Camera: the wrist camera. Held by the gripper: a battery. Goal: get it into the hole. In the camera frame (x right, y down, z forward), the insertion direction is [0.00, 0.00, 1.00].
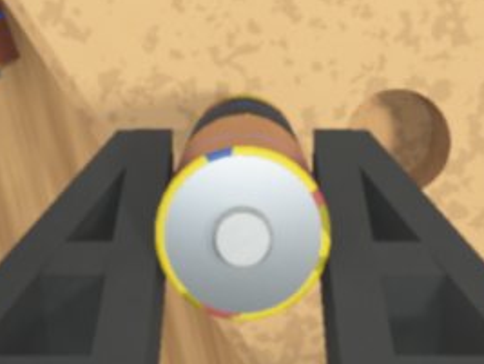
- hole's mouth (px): [397, 141]
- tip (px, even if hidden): [242, 144]
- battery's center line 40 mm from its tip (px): [242, 221]
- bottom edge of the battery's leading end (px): [242, 194]
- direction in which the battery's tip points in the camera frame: [0.00, 0.00, 1.00]
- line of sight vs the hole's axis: 11°
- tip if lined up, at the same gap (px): [405, 148]
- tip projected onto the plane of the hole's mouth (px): [242, 138]
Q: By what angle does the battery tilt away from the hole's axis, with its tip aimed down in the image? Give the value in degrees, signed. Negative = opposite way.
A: 0
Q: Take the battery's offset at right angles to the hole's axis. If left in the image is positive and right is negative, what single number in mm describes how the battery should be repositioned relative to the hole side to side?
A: -16.4 mm
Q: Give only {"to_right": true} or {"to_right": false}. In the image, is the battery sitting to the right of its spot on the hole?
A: {"to_right": false}
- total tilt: 0°
